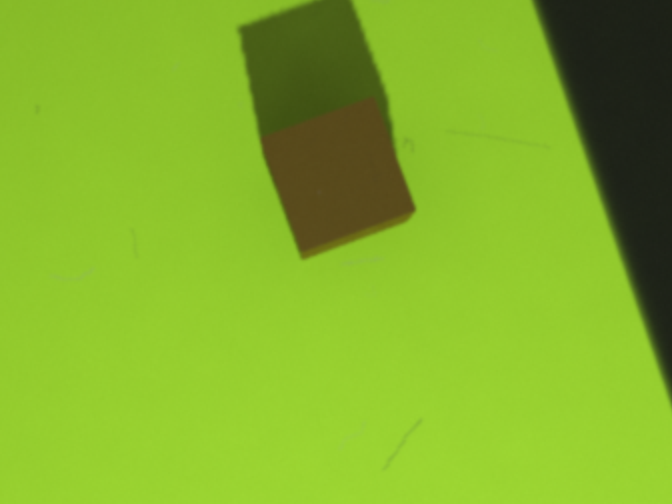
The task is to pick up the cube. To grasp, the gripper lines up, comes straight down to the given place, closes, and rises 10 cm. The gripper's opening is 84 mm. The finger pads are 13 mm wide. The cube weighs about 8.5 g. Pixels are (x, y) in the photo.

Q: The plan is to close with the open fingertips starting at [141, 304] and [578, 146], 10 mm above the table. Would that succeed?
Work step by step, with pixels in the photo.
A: Way in: clear.
The fingers overlap it by 11 mm from their tips.
Width at the pads: 20 mm
Once gripped, the pads press on it head-on.
Weight: about 8.5 g
Center of mass: [336, 181], 8 mm horizontally from the middle of where it's gripped
The pads can hold that.
Answer: Yes
